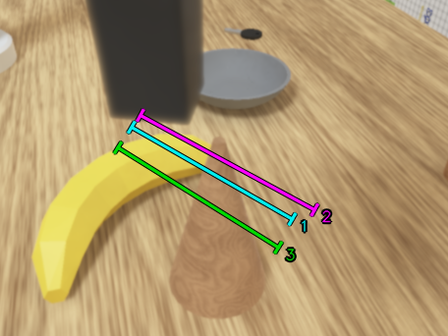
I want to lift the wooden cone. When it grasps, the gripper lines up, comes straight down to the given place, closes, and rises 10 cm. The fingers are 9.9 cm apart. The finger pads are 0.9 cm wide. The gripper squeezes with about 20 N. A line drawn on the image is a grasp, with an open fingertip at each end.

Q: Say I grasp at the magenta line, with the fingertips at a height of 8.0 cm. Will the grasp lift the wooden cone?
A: Yes.
